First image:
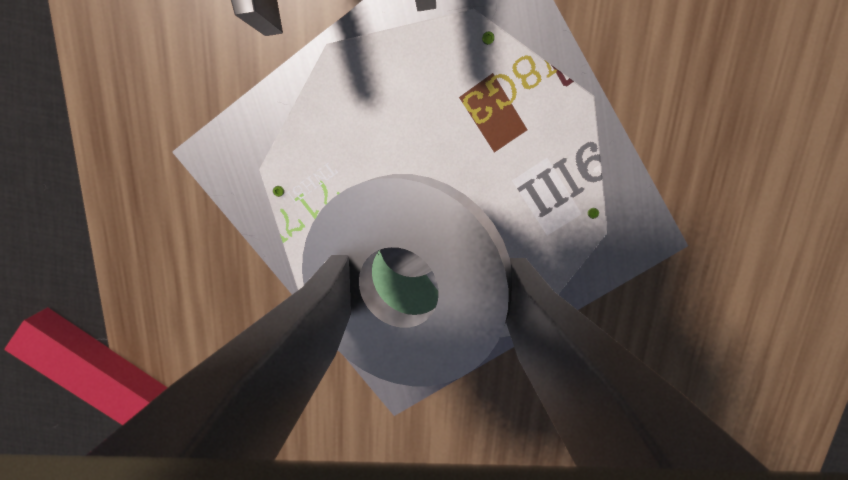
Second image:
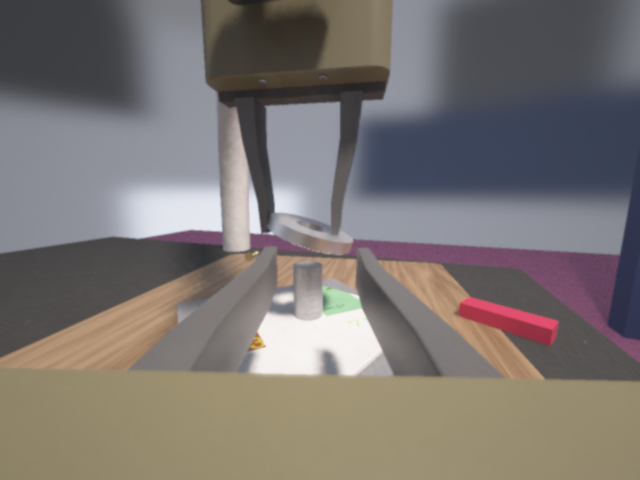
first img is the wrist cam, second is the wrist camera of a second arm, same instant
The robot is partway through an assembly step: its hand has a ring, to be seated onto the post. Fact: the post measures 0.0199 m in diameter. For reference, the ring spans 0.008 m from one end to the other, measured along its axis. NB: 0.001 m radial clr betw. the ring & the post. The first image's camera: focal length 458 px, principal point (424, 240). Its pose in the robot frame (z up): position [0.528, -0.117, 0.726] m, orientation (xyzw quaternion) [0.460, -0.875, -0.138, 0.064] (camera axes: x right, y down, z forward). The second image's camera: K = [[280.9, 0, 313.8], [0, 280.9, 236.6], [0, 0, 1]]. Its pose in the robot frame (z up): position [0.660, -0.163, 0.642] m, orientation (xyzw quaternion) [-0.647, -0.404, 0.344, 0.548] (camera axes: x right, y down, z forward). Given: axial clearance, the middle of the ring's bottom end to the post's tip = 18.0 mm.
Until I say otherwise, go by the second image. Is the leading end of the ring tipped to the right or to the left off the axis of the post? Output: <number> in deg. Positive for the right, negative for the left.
-17.6
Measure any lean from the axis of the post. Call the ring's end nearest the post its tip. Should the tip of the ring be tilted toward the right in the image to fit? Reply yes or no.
yes
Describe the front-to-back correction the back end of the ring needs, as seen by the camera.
Leaning away from the camera
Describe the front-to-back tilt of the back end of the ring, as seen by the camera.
Leaning toward the camera
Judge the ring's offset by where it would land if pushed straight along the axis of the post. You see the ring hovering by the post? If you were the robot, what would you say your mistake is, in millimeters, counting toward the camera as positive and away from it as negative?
-2.7 mm
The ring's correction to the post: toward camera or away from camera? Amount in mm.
Toward camera, 2.7 mm.
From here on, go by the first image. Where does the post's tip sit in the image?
(412, 246)
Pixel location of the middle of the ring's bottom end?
(408, 277)
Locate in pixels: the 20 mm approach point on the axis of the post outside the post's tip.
(409, 270)
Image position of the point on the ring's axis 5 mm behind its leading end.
(401, 284)
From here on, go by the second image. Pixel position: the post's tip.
(307, 264)
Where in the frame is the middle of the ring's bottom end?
(308, 237)
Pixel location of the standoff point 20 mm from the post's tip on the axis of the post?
(307, 235)
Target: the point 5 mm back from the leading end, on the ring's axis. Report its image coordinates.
(311, 230)
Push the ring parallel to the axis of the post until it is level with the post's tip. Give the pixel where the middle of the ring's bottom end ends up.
(308, 263)
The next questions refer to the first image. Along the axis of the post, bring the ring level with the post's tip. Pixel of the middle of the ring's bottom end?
(411, 255)
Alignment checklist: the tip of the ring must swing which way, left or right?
left
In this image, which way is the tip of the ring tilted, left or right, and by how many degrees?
Right, 18.0 degrees
